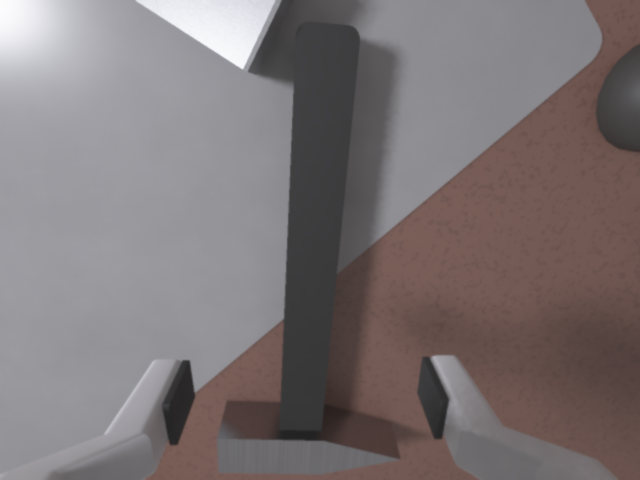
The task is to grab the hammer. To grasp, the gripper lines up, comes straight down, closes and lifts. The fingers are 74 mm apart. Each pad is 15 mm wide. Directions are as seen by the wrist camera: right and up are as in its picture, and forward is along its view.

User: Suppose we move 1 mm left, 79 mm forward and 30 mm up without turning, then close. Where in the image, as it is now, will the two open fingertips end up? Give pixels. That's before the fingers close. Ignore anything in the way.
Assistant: (242, 267) and (378, 267)

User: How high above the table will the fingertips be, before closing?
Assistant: 17 mm

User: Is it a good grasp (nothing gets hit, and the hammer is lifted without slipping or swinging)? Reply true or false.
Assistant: false

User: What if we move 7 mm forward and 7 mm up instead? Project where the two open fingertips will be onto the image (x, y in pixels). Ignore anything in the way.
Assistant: (200, 349) and (413, 347)

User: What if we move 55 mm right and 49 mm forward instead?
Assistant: (349, 336) and (507, 335)

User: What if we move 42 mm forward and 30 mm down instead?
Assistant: (226, 409) and (393, 406)

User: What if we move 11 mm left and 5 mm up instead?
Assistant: (160, 363) and (386, 360)
